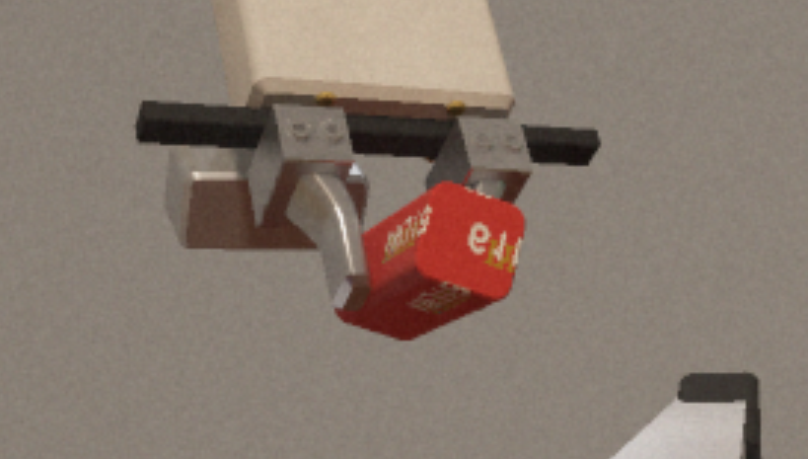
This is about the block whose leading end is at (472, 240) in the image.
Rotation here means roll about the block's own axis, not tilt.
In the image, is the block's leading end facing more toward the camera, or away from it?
toward
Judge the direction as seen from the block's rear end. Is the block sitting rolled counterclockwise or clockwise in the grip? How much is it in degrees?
counterclockwise, 17.8 degrees
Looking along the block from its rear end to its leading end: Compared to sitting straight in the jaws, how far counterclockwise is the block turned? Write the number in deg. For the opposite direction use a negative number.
17.8
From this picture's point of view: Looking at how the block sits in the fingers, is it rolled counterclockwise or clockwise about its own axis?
clockwise
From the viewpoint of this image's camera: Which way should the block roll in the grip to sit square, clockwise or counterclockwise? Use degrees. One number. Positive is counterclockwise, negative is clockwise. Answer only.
17.8
